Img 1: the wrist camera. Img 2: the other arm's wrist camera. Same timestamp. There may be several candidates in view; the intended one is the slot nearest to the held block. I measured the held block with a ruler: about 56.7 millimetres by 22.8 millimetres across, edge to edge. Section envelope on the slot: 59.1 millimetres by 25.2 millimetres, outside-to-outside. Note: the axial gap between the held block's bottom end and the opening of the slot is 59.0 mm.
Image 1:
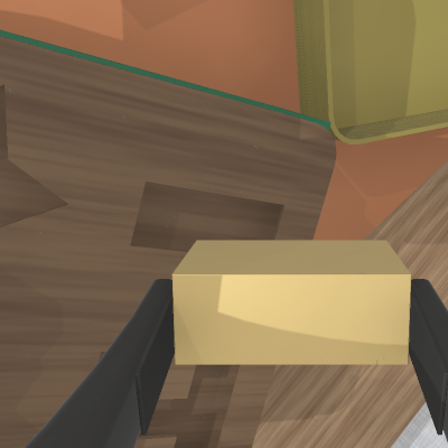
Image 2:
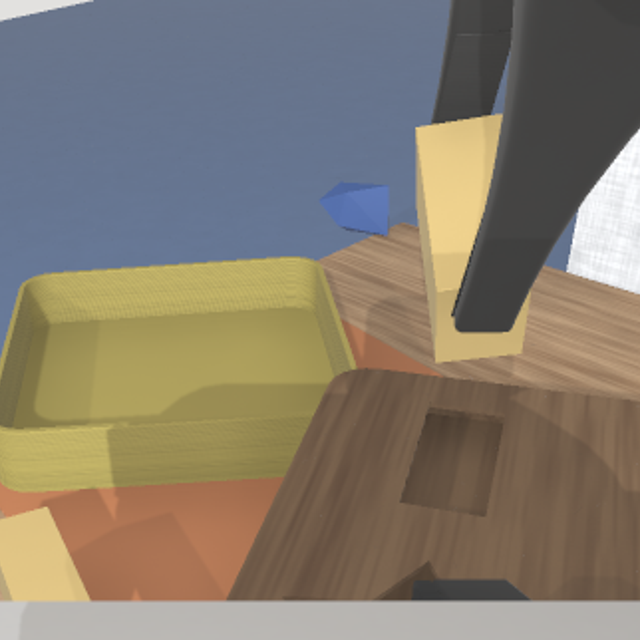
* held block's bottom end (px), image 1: [291, 276]
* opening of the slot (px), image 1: [212, 224]
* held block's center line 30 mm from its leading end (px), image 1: [291, 315]
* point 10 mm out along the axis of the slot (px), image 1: [220, 232]
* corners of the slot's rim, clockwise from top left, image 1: [145, 181], [284, 205], [268, 260], [130, 245]
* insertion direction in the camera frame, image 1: [-0.45, -0.25, 0.86]
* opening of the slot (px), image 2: [455, 454]
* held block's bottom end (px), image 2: [466, 277]
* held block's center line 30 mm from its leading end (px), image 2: [470, 205]
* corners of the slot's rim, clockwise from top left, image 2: [429, 402], [505, 412], [485, 517], [399, 502]
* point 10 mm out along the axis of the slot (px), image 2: [458, 429]
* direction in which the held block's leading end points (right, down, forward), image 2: [0.24, 0.45, 0.86]
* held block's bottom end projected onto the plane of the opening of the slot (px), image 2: [444, 445]
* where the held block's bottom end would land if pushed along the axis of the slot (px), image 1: [225, 216]
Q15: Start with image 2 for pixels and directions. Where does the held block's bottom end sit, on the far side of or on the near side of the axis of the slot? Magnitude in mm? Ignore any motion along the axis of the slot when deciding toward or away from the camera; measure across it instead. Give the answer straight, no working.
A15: far side, 5.0 mm
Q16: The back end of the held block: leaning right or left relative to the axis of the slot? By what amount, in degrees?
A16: left, 2°
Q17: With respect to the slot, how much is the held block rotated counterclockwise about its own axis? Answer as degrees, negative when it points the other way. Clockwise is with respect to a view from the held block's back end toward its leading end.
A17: 16
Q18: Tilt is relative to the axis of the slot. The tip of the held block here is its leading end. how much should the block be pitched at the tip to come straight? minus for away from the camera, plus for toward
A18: +28°
